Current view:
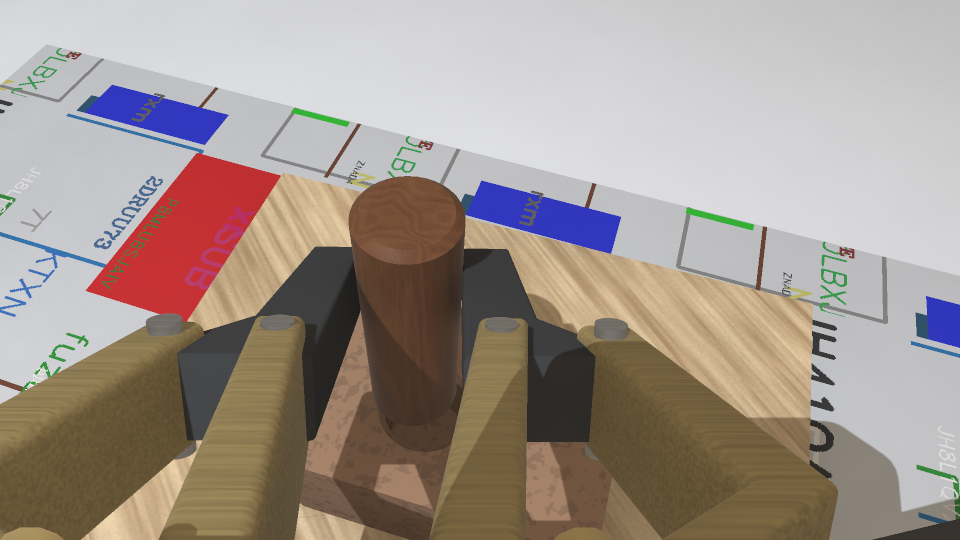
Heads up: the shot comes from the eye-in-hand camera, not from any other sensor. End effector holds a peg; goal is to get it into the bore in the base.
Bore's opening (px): [426, 406]
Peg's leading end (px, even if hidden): [414, 390]
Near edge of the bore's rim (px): [429, 445]
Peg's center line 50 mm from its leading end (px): [409, 266]
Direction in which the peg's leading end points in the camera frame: [-0.05, 0.60, 0.80]
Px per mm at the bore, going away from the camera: 3.7

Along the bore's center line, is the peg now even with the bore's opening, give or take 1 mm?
No
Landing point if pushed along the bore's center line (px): [415, 397]
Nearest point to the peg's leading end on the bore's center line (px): [426, 399]

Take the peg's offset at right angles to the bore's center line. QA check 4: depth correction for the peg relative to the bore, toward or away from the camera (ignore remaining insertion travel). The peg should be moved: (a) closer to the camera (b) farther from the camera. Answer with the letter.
a

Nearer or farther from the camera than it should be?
farther

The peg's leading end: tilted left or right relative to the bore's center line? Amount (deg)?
Left, 1°

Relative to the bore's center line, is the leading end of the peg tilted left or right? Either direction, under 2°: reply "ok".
ok
